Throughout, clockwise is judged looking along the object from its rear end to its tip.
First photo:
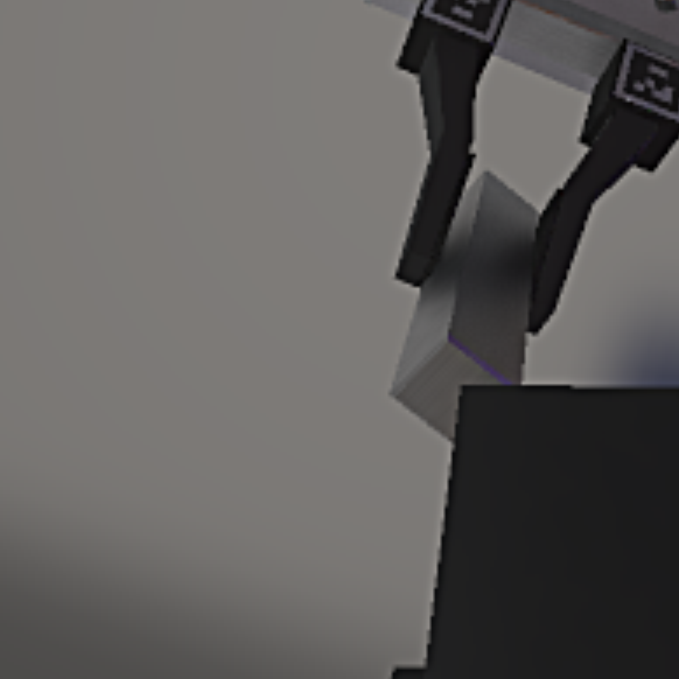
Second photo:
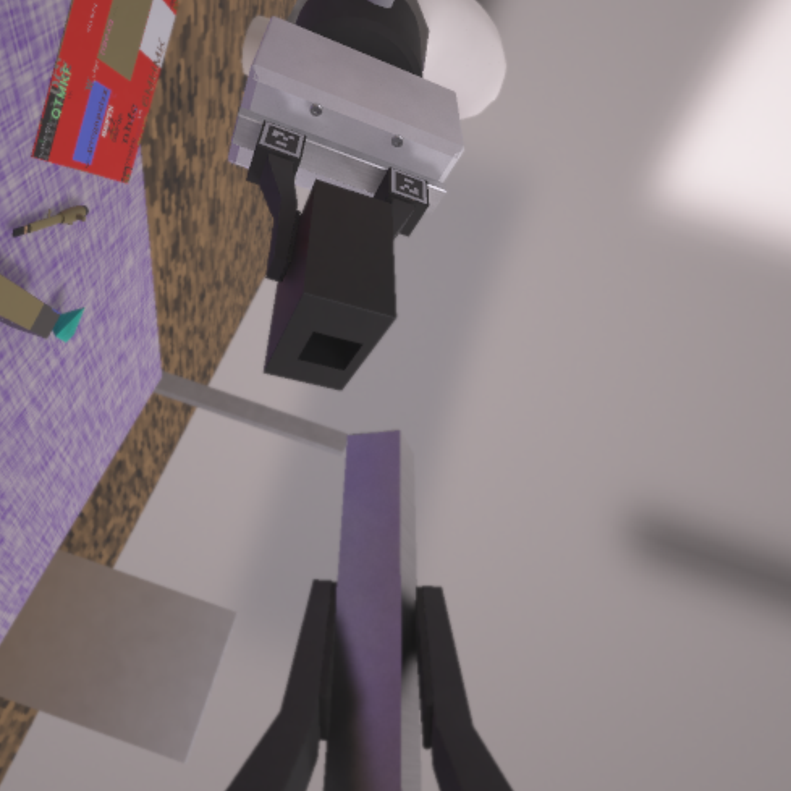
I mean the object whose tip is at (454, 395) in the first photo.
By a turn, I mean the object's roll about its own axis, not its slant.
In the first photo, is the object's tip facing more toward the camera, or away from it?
Toward
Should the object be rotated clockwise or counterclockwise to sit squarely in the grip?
Clockwise
